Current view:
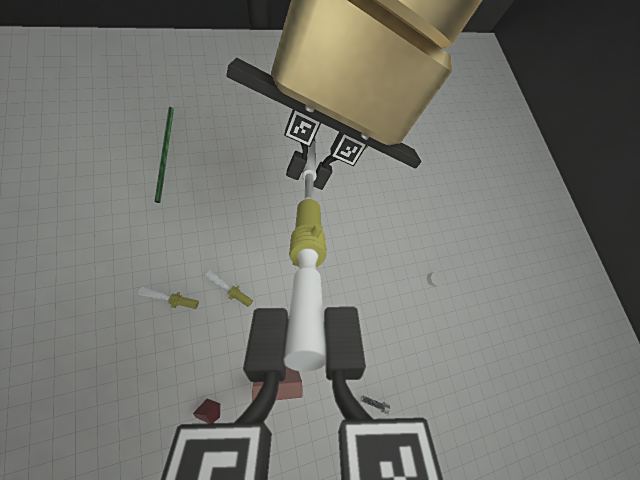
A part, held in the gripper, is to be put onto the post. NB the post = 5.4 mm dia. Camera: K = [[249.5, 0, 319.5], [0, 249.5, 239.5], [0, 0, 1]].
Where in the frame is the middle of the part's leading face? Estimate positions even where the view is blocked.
(308, 208)

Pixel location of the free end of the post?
(308, 200)

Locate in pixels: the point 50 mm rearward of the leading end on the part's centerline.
(306, 291)

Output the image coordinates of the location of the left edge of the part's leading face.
(297, 208)

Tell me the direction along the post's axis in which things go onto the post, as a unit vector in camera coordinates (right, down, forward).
[-0.02, -0.70, 0.72]

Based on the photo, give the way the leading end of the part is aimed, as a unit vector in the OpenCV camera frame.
[-0.02, -0.61, 0.79]

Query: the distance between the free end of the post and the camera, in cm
14.6 cm

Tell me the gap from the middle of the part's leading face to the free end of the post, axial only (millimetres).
25.2 mm

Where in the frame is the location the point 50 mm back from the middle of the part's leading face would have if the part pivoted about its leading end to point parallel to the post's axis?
(307, 302)

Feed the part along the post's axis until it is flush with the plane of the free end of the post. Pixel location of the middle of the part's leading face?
(309, 180)

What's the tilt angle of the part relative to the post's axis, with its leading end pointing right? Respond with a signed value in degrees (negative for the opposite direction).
0

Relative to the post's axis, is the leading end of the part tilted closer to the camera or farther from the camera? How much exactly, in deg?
Farther, 6°

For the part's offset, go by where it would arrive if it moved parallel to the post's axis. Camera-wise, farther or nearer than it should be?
Nearer
